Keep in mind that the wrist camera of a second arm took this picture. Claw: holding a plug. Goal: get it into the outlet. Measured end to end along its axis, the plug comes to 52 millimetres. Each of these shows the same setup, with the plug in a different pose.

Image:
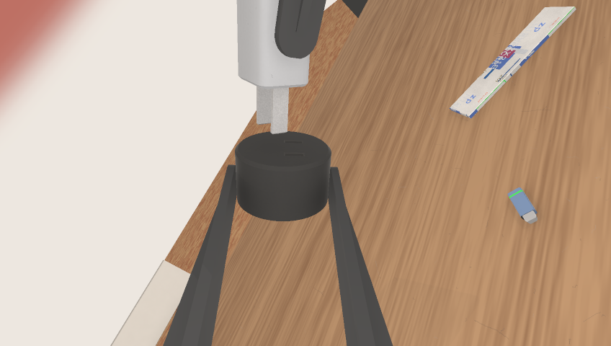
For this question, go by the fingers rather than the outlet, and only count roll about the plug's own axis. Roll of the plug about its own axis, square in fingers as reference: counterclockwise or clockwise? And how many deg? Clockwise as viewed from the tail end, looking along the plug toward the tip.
0°
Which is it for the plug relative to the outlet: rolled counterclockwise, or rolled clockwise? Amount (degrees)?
Counterclockwise, 28°
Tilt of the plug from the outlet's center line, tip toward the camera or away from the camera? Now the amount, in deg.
Toward, 2°
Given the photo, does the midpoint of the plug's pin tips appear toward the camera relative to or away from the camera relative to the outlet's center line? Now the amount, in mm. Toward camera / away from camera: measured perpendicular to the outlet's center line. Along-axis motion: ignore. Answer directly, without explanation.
Away, 1.8 mm
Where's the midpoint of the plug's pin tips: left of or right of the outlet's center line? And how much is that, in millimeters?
Left, 8.9 mm
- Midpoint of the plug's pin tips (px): (271, 128)
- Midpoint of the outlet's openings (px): (293, 147)
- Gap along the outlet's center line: 7.2 mm

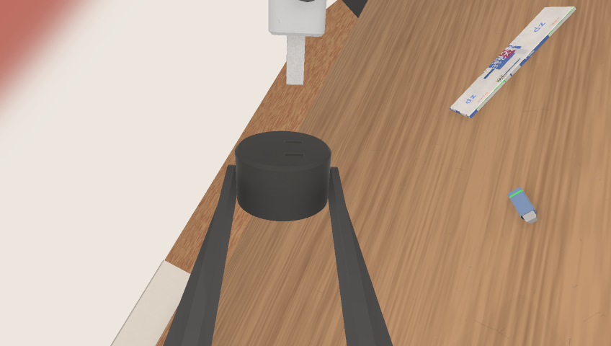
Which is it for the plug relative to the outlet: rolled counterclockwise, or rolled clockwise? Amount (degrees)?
0°
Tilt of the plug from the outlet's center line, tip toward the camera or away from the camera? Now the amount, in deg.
0°
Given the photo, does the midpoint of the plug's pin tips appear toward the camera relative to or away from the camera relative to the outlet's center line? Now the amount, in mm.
Away, 10.1 mm
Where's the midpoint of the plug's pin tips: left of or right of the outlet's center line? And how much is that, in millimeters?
Left, 0.6 mm
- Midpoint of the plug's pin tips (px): (294, 80)
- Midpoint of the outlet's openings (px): (293, 147)
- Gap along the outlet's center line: 24.0 mm

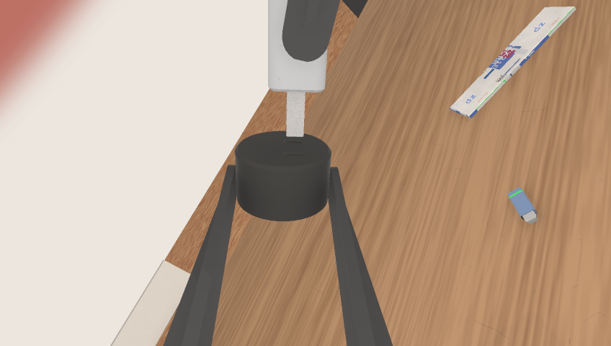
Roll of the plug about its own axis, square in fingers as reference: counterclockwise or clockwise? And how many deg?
0°
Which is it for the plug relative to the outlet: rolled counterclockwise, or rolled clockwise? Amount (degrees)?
0°
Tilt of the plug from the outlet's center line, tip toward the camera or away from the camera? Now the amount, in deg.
0°
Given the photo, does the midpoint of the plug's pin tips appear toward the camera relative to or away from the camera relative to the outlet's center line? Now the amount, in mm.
0.0 mm
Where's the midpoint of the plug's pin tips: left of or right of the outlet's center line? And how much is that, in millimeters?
0.0 mm
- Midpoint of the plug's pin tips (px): (294, 130)
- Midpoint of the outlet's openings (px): (293, 147)
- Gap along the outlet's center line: 7.1 mm

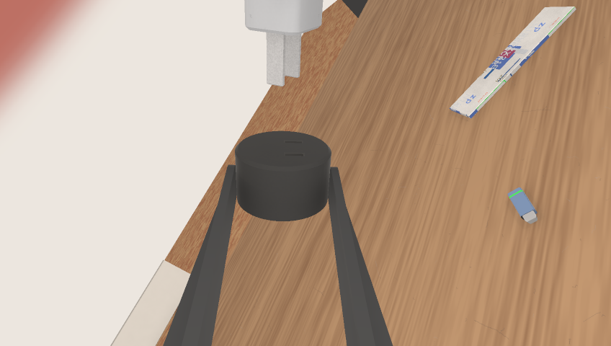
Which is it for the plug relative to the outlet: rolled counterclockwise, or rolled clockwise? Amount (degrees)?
Clockwise, 27°
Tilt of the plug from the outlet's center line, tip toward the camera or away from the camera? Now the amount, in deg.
Away, 3°
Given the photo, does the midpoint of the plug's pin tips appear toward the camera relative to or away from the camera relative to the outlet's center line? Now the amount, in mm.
Toward, 0.3 mm
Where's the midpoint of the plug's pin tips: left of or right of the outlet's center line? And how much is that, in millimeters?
Left, 4.5 mm
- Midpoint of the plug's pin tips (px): (283, 80)
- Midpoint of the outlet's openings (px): (293, 147)
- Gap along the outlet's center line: 26.3 mm

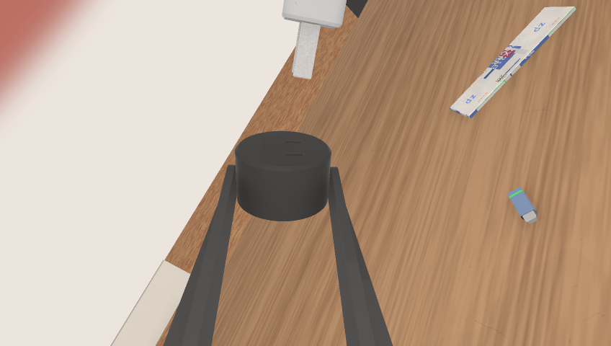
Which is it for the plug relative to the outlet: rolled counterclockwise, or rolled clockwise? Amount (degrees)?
0°
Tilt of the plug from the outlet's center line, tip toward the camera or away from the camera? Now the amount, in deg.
Toward, 7°
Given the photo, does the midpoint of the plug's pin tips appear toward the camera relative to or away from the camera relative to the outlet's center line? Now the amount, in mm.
Toward, 0.9 mm
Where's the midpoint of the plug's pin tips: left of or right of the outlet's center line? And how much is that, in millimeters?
Right, 1.7 mm
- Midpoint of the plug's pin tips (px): (300, 75)
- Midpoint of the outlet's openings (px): (293, 147)
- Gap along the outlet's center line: 28.4 mm

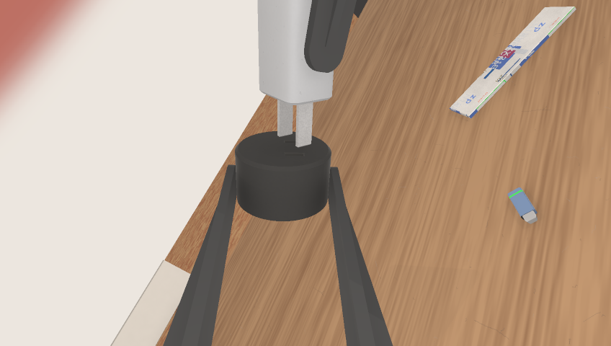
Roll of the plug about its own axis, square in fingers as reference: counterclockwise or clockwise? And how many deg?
0°
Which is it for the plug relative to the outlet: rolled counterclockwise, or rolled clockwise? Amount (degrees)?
Counterclockwise, 33°
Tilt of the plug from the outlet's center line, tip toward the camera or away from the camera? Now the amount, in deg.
0°
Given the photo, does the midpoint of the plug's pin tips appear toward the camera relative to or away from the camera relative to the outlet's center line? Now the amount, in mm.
0.0 mm
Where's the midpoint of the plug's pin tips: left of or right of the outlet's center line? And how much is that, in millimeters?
Left, 0.1 mm
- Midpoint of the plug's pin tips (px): (293, 140)
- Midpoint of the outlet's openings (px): (293, 147)
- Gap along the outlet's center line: 3.0 mm

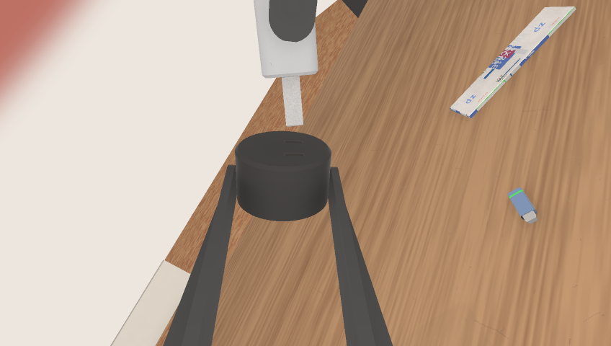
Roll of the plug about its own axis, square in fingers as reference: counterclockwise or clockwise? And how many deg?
0°
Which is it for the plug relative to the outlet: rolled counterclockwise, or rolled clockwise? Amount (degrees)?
0°
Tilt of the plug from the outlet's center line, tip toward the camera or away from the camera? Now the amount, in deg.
Toward, 9°
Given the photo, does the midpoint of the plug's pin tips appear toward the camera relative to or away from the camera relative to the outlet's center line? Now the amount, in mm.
0.0 mm
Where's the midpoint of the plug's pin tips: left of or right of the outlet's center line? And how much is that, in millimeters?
0.0 mm
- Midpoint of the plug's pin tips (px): (294, 122)
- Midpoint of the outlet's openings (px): (293, 147)
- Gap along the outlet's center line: 10.3 mm
